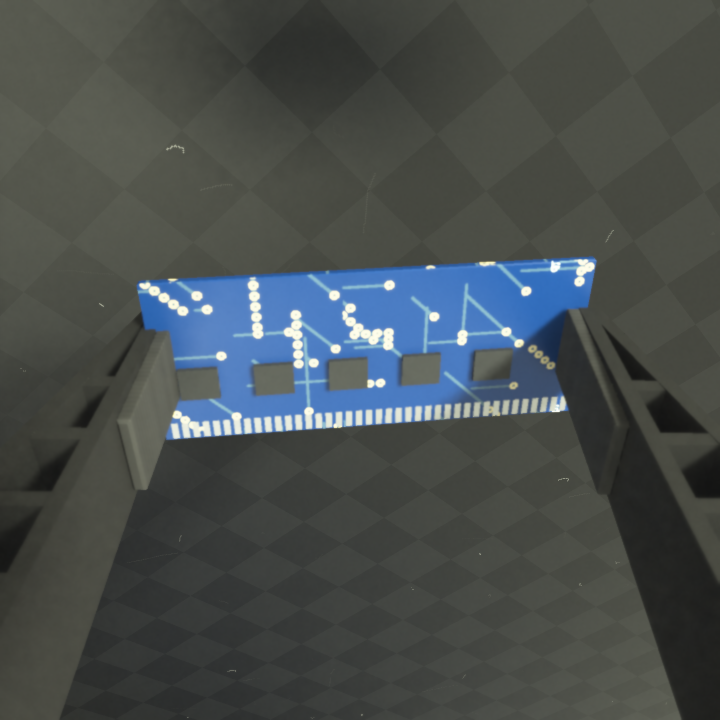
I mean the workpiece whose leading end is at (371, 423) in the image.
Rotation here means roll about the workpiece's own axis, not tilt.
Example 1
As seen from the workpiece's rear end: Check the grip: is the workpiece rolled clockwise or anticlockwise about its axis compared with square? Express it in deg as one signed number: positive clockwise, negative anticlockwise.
-7.2
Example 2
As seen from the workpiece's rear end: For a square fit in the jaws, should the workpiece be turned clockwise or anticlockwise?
clockwise
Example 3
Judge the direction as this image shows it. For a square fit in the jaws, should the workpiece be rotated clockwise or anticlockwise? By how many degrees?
clockwise, 7.2 degrees
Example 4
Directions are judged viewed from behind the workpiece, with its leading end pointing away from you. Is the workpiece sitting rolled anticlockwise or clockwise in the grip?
anticlockwise
